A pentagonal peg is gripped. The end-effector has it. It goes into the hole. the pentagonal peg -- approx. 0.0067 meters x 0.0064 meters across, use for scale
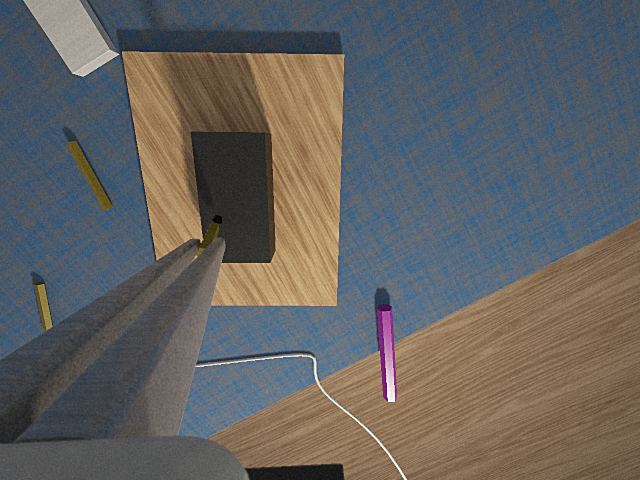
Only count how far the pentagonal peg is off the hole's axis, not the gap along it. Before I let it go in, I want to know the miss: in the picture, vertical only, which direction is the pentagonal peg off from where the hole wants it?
Down
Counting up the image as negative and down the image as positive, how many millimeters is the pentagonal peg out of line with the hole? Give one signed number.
+2.7 mm
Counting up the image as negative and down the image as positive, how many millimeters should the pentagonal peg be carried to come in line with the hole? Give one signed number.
-2.7 mm
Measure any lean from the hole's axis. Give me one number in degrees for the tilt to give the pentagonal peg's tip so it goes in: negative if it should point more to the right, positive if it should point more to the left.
-12.6°
